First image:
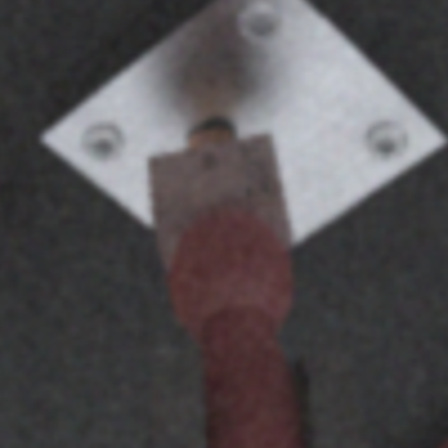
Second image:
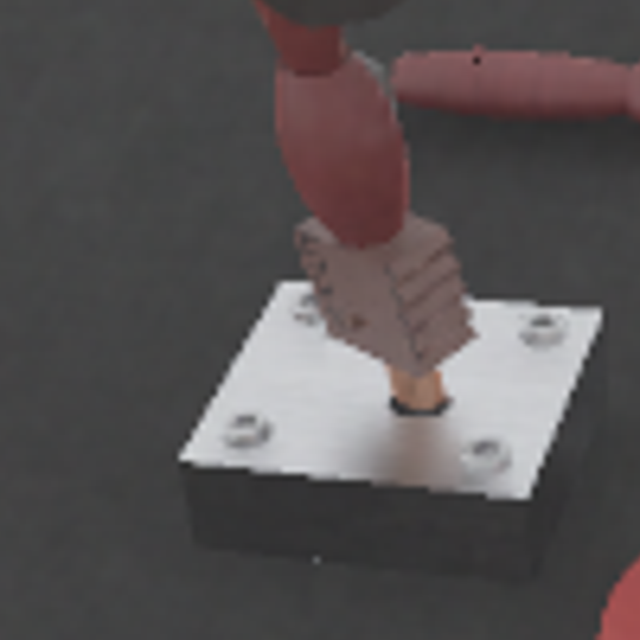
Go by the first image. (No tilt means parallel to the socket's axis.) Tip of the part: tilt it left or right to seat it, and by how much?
Right by 3°
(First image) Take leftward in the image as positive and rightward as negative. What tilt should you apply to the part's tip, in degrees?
-3°
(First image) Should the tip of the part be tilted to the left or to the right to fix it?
The tip should be tilted to the right.
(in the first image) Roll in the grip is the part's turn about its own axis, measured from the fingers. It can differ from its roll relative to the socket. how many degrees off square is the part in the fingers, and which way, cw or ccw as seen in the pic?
14° ccw
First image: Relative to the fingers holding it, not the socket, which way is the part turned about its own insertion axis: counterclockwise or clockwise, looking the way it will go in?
Counterclockwise
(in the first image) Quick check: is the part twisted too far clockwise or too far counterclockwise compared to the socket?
clockwise
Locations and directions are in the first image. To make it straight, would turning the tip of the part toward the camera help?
Yes
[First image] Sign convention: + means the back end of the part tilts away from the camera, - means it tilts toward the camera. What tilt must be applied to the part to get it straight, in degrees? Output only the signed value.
+9
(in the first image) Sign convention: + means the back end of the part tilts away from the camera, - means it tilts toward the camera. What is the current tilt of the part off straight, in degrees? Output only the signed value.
-9
